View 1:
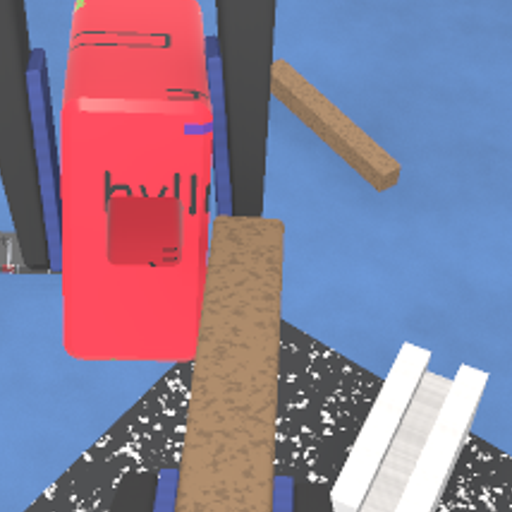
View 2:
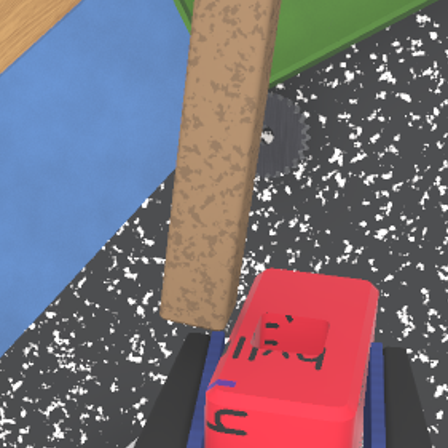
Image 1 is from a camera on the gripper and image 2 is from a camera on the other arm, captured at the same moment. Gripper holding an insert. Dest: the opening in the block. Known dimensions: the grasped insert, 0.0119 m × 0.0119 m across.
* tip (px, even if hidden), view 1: [247, 247]
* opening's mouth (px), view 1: [144, 231]
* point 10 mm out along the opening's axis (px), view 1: [144, 258]
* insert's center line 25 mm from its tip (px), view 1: [241, 318]
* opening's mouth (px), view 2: [290, 333]
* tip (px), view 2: [198, 311]
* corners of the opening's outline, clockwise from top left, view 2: [262, 311], [331, 320], [321, 356], [248, 346]
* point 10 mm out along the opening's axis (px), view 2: [294, 283]
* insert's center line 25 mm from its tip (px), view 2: [214, 184]
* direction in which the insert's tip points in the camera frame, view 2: [-0.16, 0.88, 0.46]
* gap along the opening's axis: 0.7 mm
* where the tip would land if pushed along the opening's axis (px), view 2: [198, 315]
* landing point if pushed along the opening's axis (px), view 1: [247, 245]
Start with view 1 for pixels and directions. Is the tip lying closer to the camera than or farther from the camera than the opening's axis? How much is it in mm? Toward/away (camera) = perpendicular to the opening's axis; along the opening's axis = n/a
3.8 mm farther
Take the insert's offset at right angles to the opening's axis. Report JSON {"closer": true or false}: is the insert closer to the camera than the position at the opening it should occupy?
{"closer": false}
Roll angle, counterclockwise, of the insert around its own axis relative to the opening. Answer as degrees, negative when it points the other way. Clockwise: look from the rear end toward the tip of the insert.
0
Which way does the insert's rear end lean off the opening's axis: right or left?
left
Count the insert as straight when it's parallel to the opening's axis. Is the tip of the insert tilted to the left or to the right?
The tip is tilted to the right.
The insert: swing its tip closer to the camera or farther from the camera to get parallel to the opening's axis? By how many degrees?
0°
